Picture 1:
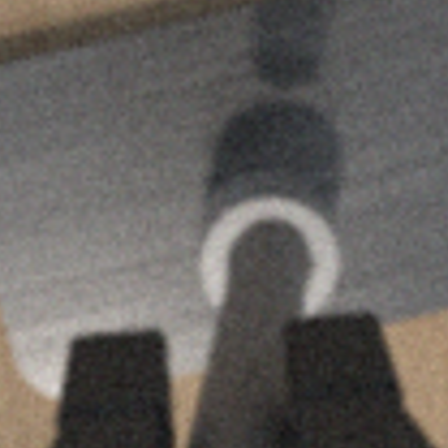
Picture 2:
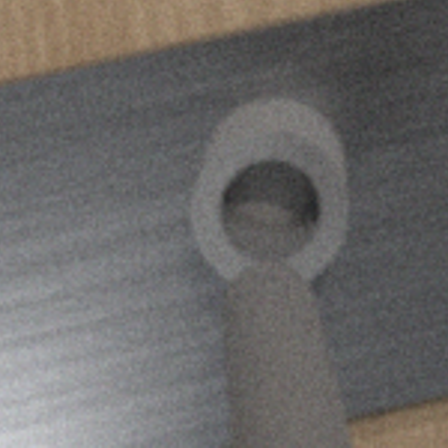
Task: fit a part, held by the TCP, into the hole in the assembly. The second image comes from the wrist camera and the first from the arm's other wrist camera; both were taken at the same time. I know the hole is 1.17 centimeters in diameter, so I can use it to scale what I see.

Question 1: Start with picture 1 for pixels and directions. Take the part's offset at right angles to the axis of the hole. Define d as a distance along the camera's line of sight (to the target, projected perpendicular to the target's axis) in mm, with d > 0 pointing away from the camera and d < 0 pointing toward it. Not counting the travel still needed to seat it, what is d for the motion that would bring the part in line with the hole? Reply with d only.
5.5

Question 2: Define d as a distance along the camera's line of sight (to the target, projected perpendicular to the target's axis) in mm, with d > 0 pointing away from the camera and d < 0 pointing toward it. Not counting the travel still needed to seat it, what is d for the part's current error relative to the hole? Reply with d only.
-5.5

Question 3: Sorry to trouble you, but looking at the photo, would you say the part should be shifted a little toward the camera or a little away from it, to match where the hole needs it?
away

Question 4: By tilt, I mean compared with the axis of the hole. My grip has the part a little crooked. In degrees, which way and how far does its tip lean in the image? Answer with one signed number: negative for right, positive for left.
-7°

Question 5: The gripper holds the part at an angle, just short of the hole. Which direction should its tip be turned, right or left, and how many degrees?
Left, 7 degrees
